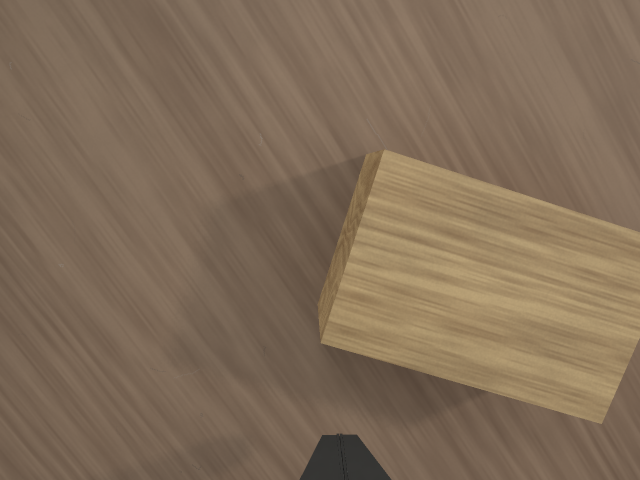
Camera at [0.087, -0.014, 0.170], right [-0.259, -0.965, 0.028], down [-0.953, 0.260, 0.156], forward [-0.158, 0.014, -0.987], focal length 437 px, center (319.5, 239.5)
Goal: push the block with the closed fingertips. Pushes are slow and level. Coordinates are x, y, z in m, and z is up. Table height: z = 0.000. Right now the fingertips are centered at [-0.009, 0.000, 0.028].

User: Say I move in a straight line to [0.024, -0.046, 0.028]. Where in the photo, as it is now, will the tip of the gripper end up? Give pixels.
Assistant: [443, 324]

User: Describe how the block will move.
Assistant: It slides along with almost no turn.

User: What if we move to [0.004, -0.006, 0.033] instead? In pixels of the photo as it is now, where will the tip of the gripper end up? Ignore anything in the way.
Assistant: [347, 416]
